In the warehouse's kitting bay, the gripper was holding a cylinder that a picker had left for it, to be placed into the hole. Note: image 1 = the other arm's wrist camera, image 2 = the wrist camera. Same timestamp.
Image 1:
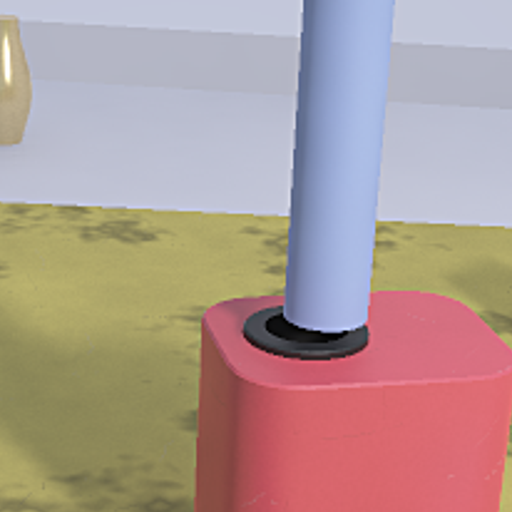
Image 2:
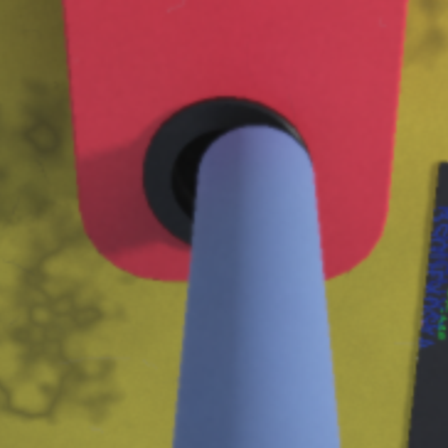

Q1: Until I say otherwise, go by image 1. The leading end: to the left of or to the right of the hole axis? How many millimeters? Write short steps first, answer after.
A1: Leading end at [325, 315], hole at [306, 327]
Gap along the axis ≈ 3.8 mm
Pushed straight in, it lands at [323, 334]
Its miss has a component of 17.9 px right
Scale that way ≈ 5.39 px/mm
Offset = 17.9 / 5.39 = 3.3 mm
So: Right, 3.3 mm
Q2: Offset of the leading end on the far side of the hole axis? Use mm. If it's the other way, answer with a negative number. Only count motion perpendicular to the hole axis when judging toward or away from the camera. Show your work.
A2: Image 1: leading end at [325, 315], hole at [306, 327]
Image 2: leading end at [255, 179], hole at [227, 181]
Let g be the gap along the axis, d the offset away from image 1's camera, and s the offset to the right in image 1
s ≈ 3.3 mm
In image 1 it looks 2.4 mm out along the axis: 0.93 g + 0.37 d = 2.4
In image 2 it looks 3.8 mm across the axis (right is positive): -0.96 d + 0.27 s = 3.8
Solving: g = 3.8 mm, d = -3.0 mm
So: -3.0
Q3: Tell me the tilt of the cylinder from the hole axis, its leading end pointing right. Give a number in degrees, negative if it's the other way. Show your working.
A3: Leading end at [325, 315]
50 mm back along its center line: [345, 45]
If it were straight, that would be at [345, 45]
The difference has a component of 0.0 px left
At about 5.85 px/mm, that's 0.0 / 5.85 = 0.0 mm
Its tail end leans asin(0.0 / 50) = 0° that way
So: 0
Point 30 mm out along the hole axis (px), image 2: [222, 298]
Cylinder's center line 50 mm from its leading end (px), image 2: [255, 412]
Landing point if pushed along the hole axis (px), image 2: [255, 167]
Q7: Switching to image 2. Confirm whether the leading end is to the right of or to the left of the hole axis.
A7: Right
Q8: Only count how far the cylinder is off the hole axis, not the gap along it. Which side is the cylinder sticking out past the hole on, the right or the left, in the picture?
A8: right
